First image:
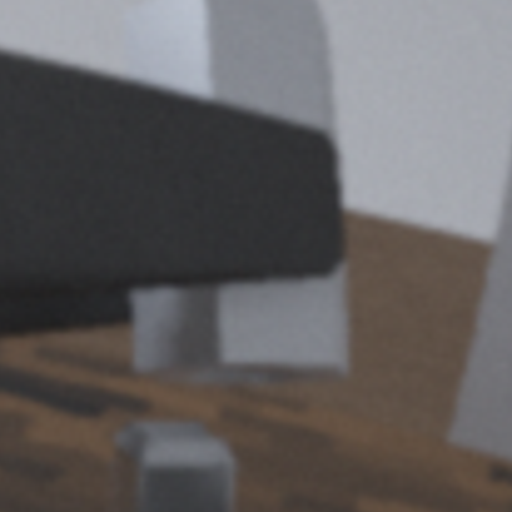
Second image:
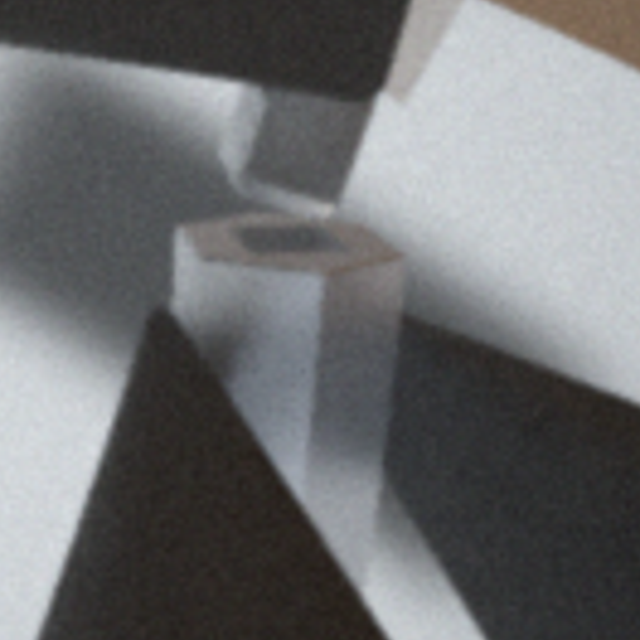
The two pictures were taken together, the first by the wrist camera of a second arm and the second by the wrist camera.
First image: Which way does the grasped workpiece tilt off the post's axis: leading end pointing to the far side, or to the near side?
near side
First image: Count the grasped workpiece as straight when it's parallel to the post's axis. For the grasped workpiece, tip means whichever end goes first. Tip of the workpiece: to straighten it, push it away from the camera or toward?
Away
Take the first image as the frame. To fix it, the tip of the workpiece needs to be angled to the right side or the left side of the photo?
It needs to be angled to the left side.
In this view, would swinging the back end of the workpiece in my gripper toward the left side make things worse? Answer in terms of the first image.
Yes
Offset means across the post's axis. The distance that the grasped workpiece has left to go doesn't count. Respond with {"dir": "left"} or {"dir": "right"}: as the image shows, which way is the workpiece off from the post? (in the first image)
{"dir": "right"}
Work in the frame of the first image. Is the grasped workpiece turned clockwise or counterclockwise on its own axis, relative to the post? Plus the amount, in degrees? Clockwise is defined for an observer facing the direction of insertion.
3 degrees clockwise
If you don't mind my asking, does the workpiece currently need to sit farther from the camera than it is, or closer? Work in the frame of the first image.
closer
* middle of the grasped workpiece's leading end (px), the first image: (244, 376)
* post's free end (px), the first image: (175, 431)
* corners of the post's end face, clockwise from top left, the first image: (124, 420), (200, 420), (228, 442), (147, 443)
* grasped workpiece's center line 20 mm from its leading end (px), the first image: (238, 179)
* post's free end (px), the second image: (269, 199)
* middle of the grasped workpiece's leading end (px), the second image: (288, 239)
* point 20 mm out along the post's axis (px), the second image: (189, 409)
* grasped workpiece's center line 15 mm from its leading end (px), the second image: (277, 386)
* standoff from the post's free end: 4.0 mm
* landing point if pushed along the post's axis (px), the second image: (303, 199)
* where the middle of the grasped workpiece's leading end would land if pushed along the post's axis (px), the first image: (241, 415)
